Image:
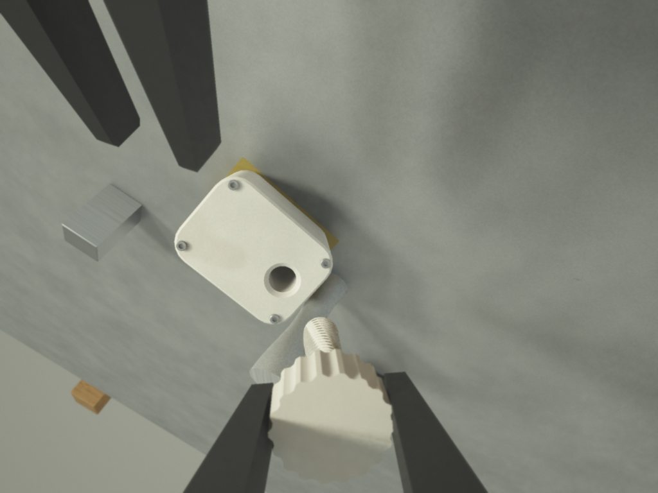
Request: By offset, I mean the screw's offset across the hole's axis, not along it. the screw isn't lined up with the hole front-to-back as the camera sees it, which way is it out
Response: back, away from the camera

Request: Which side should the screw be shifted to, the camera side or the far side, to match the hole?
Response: The camera side, 2.5 mm.

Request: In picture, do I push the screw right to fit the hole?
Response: No

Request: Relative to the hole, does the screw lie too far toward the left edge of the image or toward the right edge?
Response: It lies too far toward the right edge.

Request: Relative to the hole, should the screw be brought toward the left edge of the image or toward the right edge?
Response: It should be brought toward the left edge.
